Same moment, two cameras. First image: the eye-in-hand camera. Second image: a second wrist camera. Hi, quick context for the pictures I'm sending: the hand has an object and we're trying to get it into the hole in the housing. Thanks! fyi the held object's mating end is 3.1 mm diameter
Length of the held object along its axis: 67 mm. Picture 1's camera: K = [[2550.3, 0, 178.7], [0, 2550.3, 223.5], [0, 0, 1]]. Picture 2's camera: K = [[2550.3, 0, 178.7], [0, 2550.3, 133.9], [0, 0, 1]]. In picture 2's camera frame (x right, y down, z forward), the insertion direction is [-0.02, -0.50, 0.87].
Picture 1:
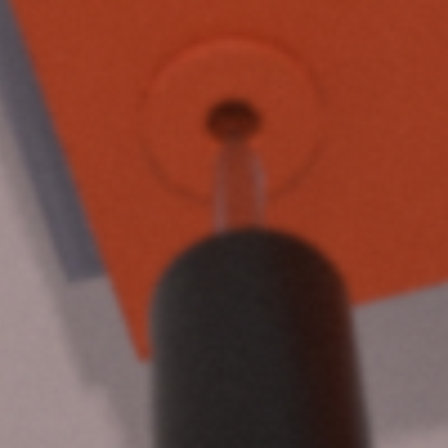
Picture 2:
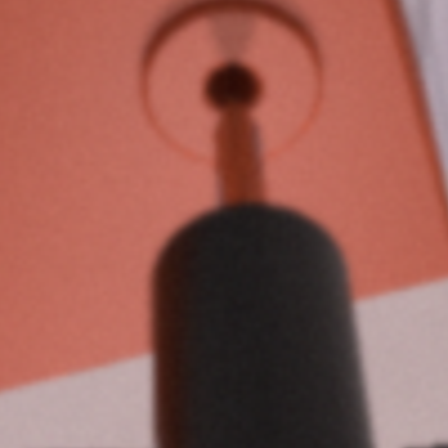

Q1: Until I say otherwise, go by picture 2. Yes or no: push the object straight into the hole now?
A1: Yes. It's lined up and straight, so push it straight in.
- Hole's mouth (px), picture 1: (233, 126)
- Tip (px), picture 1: (233, 132)
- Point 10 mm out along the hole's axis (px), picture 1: (240, 199)
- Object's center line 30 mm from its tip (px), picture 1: (255, 381)
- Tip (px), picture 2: (233, 99)
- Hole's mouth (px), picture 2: (232, 89)
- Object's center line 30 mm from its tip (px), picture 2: (255, 354)
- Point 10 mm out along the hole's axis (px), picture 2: (238, 164)
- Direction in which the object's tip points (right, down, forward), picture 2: [-0.02, -0.50, 0.87]
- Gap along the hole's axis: 1.1 mm
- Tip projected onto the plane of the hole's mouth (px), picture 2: (233, 91)
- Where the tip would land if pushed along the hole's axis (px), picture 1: (232, 124)
